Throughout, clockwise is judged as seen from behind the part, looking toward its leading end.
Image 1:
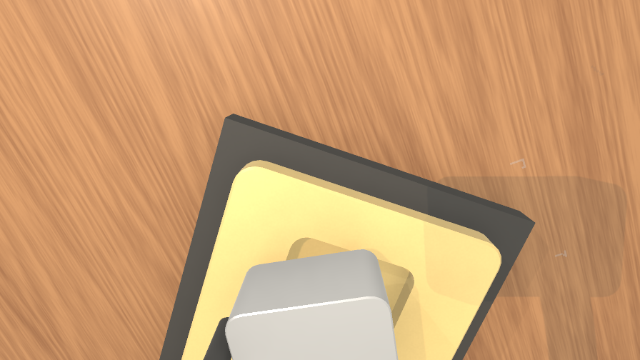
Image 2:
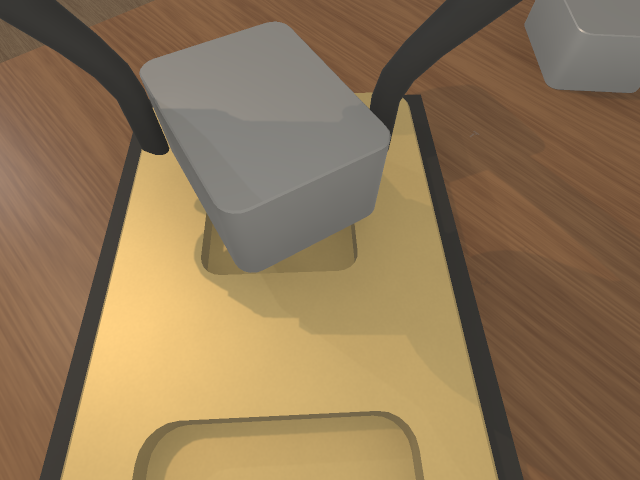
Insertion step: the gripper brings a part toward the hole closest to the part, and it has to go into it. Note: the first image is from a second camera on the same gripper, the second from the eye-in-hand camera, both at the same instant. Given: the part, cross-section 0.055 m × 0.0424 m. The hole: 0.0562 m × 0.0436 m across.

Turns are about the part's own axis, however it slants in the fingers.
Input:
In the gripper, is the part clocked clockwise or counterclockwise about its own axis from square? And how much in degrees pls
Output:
31° counterclockwise
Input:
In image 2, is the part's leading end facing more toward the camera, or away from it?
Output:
Away
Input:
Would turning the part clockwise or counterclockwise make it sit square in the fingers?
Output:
Clockwise
